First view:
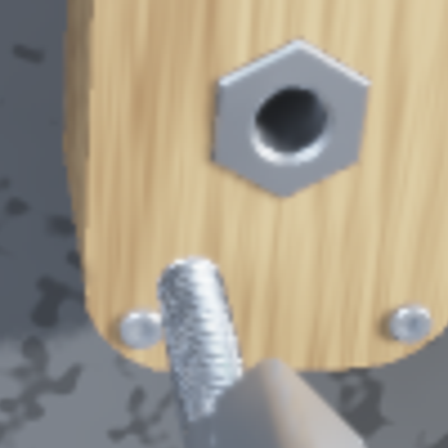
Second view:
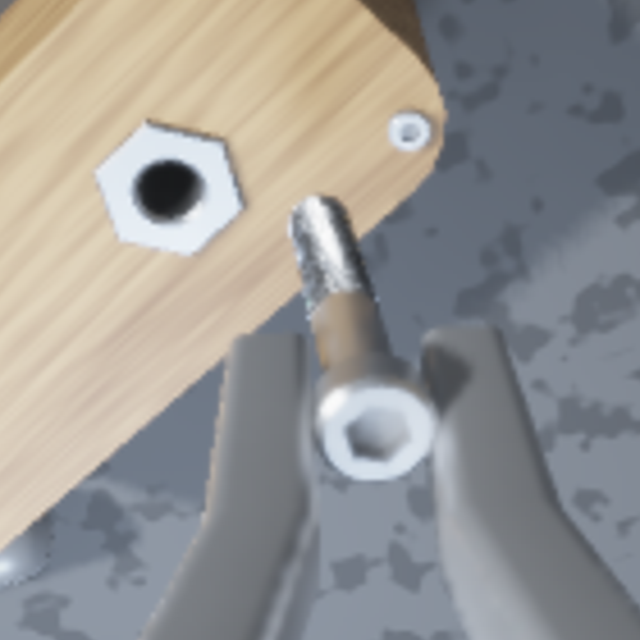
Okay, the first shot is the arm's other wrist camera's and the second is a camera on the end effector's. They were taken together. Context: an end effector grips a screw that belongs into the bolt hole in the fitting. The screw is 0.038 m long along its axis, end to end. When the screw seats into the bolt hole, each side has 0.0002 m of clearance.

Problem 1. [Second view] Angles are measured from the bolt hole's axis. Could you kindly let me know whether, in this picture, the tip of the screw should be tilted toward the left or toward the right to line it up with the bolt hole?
The tip should be tilted toward the right.
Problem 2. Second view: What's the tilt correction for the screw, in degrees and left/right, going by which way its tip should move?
4° right
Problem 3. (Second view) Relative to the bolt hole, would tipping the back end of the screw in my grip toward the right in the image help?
No
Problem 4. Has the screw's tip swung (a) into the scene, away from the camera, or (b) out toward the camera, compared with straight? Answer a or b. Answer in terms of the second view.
a
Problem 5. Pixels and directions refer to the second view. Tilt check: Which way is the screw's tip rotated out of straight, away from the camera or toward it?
The tip is rotated 3° away from the camera.
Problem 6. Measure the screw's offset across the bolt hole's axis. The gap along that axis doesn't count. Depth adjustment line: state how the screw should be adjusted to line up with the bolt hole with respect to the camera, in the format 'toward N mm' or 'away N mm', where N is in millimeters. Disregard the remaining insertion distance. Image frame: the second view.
away 1.0 mm
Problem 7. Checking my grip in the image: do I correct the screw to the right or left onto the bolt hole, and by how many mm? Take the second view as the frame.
Left, 14.5 mm
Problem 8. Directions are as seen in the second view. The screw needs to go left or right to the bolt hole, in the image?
Left
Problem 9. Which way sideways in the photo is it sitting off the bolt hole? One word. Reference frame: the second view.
right
